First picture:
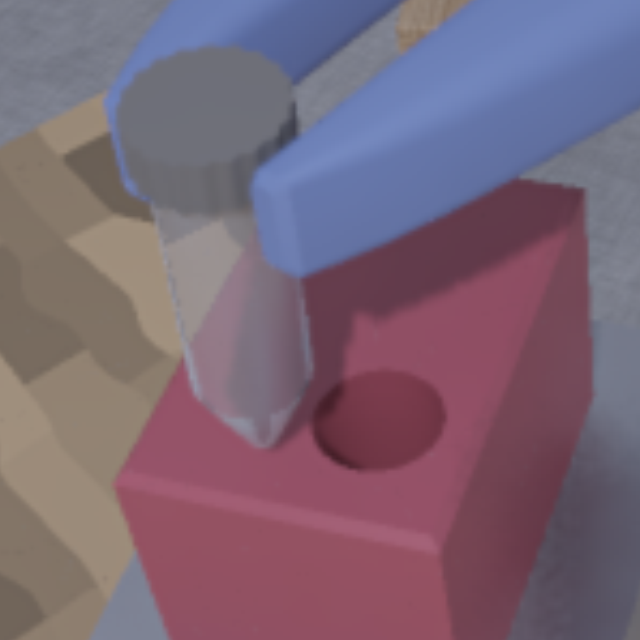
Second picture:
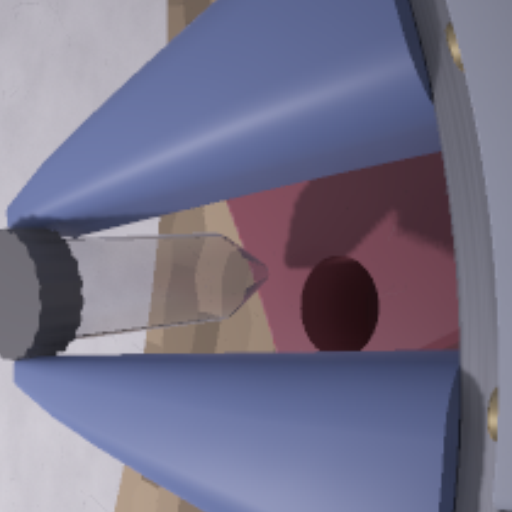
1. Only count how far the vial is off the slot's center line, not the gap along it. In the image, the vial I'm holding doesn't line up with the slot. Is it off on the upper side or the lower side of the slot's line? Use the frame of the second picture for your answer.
upper
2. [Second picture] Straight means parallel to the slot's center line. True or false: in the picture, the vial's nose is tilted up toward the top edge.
True
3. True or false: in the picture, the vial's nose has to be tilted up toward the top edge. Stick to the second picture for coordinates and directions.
False
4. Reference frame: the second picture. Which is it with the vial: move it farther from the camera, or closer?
Move it closer to the camera, 18 mm.
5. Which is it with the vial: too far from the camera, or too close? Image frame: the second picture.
Too far from the camera, 18 mm.
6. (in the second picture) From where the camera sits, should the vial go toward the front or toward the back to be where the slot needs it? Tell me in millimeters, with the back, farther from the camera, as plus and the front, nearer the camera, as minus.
-18 mm
